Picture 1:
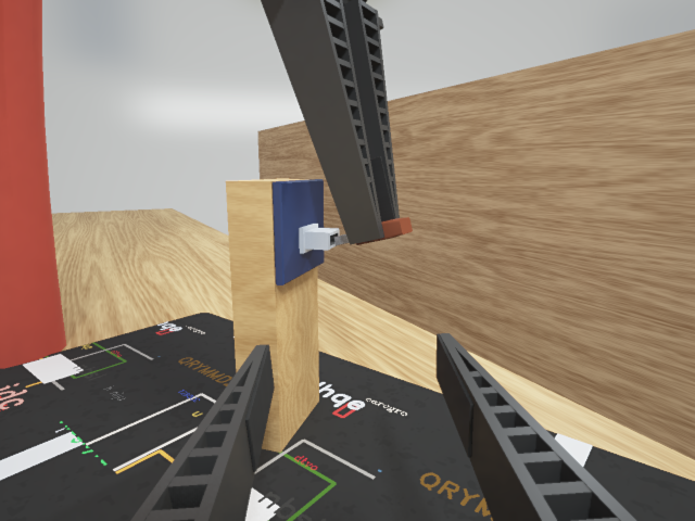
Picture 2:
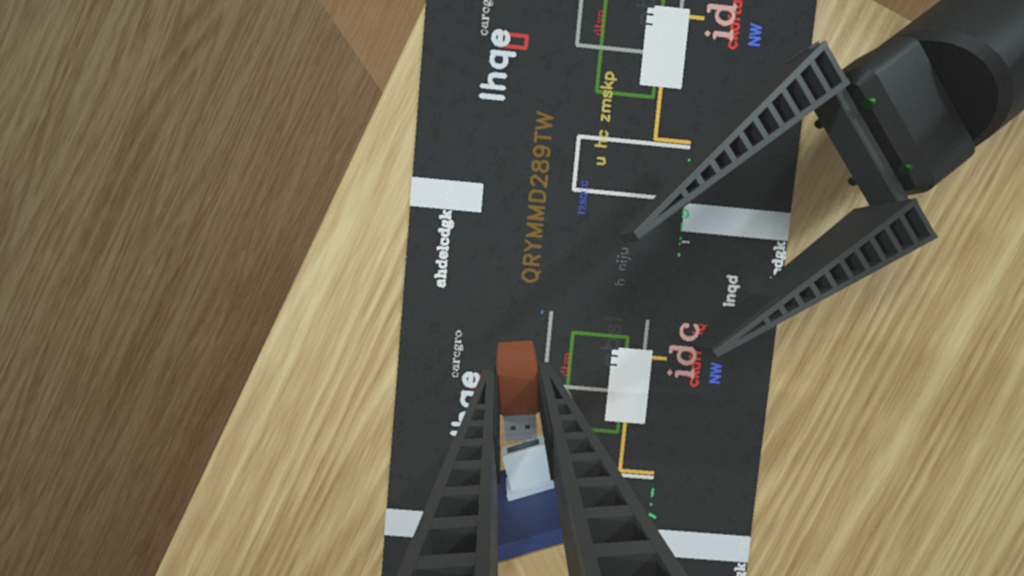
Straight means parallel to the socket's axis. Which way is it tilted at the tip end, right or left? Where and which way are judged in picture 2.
left
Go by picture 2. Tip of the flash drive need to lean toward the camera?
Yes
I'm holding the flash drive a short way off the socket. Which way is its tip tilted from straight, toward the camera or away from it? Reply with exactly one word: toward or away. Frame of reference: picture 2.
away
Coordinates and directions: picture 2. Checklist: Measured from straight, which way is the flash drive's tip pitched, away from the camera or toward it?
The tip is pitched 16° away from the camera.
